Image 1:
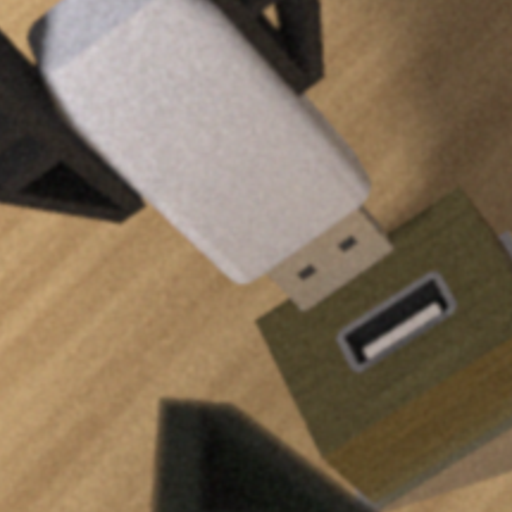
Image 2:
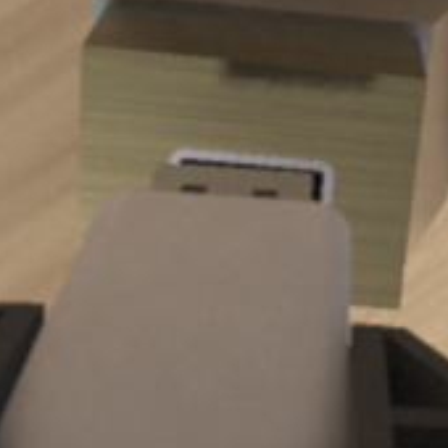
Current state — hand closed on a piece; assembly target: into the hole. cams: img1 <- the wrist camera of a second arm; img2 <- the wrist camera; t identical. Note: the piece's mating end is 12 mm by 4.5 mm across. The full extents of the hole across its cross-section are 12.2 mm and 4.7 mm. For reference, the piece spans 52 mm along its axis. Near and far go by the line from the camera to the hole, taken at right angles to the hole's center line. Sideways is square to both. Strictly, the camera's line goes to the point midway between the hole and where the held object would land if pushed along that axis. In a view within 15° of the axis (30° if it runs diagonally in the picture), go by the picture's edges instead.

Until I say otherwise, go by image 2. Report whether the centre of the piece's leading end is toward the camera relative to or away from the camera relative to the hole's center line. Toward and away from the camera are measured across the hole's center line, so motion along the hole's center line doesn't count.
toward
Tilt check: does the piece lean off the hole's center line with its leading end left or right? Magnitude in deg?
right, 1°
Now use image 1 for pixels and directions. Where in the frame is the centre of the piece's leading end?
[341, 267]
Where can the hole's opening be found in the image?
[396, 322]
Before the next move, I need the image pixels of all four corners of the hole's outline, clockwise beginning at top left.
[342, 336], [433, 277], [450, 307], [358, 366]
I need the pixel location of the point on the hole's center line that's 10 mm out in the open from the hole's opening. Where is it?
[360, 282]
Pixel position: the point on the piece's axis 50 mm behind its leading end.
[106, 19]
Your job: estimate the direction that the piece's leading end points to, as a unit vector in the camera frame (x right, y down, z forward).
[0.45, 0.39, 0.81]
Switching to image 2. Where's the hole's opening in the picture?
[250, 189]
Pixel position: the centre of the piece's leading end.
[234, 194]
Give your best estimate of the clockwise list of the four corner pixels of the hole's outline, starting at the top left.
[179, 156], [324, 170], [320, 222], [176, 209]
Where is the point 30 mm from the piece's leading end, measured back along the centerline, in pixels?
[198, 361]
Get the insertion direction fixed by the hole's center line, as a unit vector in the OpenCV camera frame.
[-0.03, -0.42, 0.91]
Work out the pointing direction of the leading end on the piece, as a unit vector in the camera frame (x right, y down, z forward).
[-0.02, -0.41, 0.91]
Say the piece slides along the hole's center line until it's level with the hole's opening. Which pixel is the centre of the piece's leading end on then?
[241, 153]
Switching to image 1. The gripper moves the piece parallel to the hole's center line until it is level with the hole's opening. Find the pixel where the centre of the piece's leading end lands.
[377, 306]
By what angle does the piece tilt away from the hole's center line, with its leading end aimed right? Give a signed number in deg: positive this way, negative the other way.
+1
